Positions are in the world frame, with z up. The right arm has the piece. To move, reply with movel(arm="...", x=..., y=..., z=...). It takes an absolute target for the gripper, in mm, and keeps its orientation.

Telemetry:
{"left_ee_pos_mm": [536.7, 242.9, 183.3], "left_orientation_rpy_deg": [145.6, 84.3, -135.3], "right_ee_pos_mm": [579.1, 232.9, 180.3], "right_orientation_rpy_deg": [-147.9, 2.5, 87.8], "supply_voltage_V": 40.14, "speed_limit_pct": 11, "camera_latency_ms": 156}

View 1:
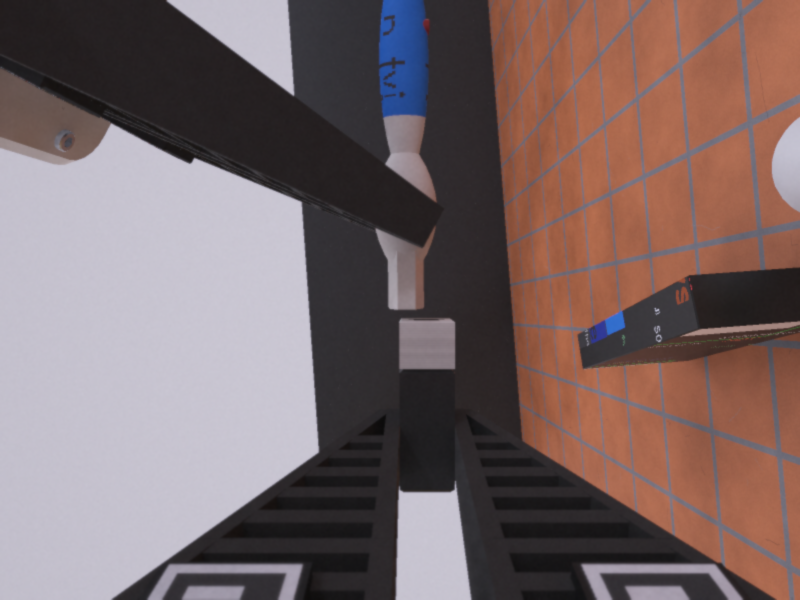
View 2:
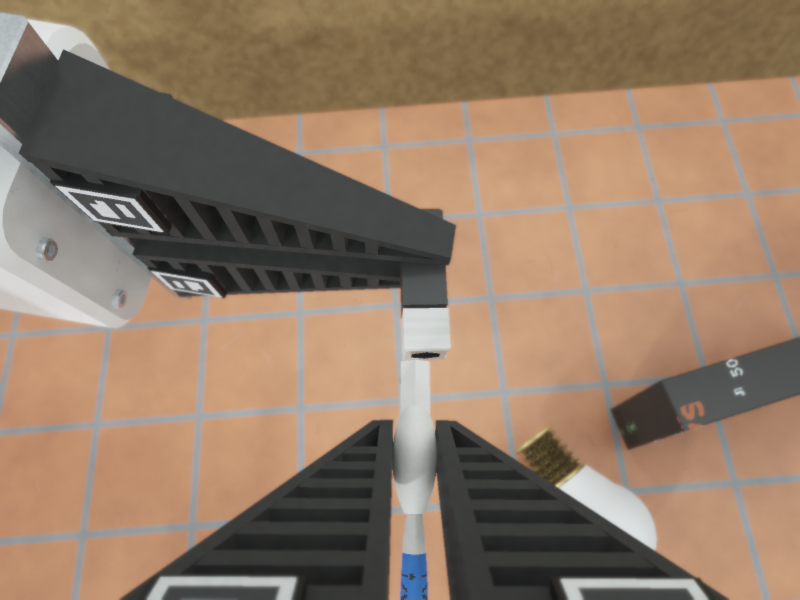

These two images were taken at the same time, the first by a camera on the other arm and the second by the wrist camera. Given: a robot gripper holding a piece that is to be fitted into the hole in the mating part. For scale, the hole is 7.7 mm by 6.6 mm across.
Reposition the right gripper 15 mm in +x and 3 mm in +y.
movel(arm="right", x=594.1, y=235.9, z=180.3)
